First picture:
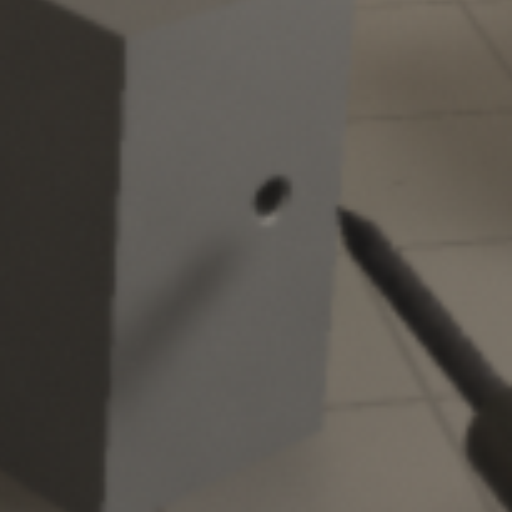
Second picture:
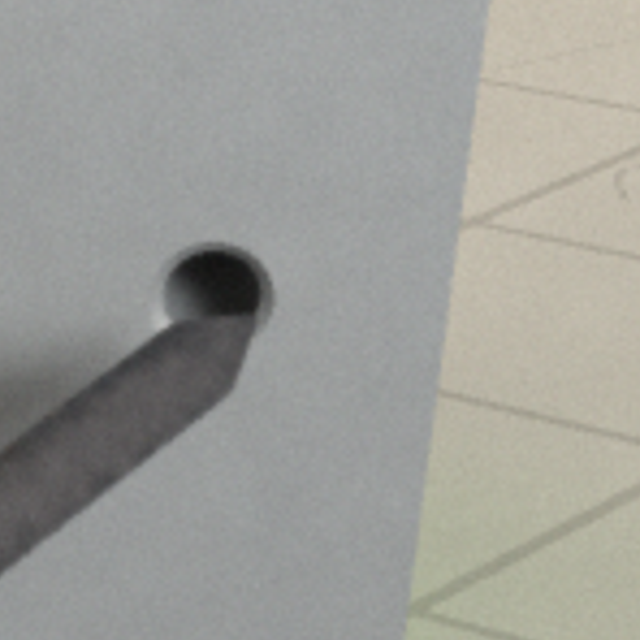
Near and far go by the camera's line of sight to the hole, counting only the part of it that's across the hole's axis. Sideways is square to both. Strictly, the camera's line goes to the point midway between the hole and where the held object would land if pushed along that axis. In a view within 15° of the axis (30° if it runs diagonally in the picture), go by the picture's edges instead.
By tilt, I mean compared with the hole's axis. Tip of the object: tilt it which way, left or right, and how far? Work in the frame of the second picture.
21° to the left
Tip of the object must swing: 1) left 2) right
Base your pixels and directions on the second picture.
1
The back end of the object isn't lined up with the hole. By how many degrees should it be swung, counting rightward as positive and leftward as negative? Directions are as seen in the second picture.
+21°
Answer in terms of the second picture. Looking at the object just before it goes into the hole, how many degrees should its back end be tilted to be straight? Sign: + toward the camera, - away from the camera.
+3°
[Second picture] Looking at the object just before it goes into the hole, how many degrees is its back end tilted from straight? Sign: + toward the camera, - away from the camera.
-3°
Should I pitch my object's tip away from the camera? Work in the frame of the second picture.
Yes.
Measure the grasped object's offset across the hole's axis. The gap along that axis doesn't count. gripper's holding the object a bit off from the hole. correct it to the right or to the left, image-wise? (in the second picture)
to the left
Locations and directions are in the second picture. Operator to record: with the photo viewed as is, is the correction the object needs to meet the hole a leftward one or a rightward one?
Leftward
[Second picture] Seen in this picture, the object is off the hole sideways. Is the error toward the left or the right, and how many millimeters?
Toward the right, 1.7 mm
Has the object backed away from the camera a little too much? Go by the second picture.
No
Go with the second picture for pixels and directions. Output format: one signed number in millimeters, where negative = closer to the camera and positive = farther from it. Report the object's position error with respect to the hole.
-1.7
